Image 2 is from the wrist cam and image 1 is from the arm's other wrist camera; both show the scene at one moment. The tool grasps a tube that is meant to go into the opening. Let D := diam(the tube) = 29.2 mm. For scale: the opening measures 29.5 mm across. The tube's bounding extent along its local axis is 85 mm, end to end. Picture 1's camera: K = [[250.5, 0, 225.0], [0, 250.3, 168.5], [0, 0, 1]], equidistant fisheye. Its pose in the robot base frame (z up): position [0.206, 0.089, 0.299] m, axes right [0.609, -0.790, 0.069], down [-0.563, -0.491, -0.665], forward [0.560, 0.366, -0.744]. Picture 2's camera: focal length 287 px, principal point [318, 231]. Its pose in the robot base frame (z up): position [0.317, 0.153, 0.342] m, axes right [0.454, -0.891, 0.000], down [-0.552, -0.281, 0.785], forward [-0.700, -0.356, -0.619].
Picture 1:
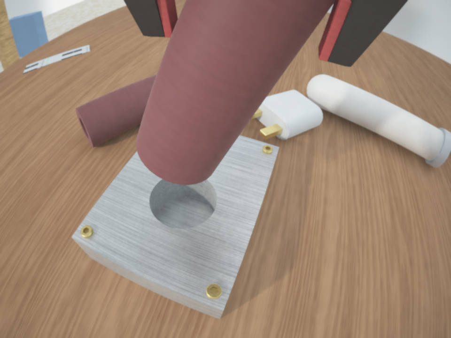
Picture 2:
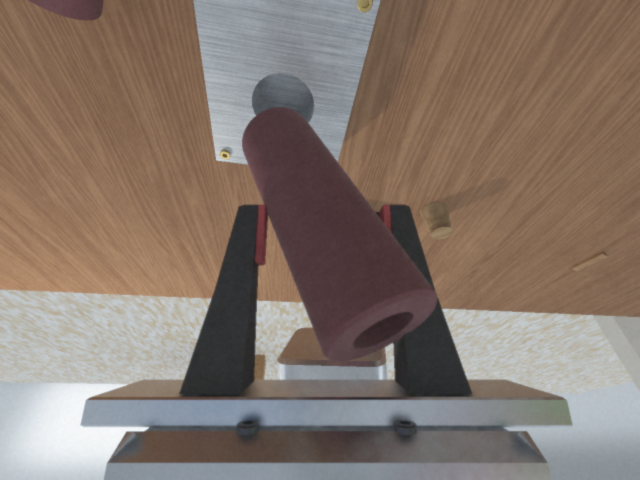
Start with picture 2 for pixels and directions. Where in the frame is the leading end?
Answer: [277, 142]
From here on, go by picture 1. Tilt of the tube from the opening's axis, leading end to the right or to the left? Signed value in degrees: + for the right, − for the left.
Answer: -21.3
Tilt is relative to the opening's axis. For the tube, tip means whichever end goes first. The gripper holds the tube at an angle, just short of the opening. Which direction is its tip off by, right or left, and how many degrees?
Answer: Left, 21.3 degrees
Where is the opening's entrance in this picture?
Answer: [183, 198]
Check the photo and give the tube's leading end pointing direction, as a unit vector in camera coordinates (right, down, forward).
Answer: [-0.44, 0.59, 0.68]
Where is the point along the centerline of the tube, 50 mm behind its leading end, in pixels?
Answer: [249, 13]
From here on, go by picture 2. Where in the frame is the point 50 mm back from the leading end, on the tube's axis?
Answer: [324, 225]
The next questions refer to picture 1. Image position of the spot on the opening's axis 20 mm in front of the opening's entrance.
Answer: [179, 167]
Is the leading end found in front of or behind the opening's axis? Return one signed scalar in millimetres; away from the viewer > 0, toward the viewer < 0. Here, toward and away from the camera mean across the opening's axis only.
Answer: 0
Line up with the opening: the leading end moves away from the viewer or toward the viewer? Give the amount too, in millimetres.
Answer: 0 mm
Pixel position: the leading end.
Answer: [177, 148]
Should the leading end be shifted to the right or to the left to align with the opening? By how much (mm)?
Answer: 0 mm
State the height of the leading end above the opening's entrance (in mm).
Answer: 29 mm
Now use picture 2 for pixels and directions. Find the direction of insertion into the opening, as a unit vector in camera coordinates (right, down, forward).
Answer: [0.00, -0.79, 0.62]
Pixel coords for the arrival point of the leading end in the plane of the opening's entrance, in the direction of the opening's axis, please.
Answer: [283, 105]
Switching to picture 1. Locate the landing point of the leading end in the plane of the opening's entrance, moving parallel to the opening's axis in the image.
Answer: [183, 198]
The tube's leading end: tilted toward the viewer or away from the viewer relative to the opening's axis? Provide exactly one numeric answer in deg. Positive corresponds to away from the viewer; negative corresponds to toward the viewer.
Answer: 5.5
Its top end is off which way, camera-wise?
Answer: Toward the camera.
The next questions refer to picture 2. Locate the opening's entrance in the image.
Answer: [283, 105]
